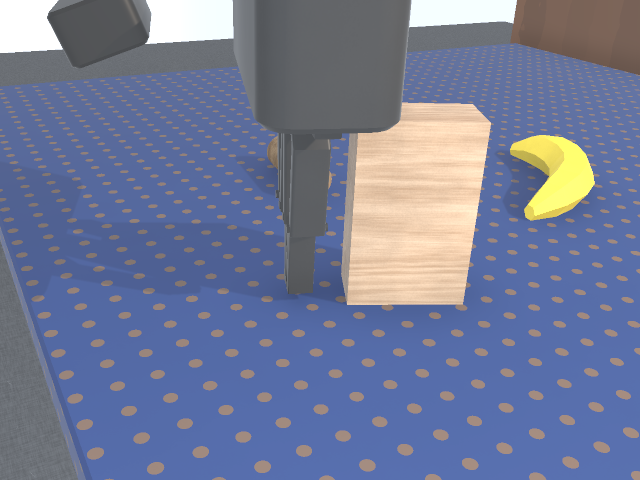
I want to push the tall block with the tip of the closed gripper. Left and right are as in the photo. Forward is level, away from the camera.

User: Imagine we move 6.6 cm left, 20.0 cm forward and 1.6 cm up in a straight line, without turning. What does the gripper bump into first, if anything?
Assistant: Nothing
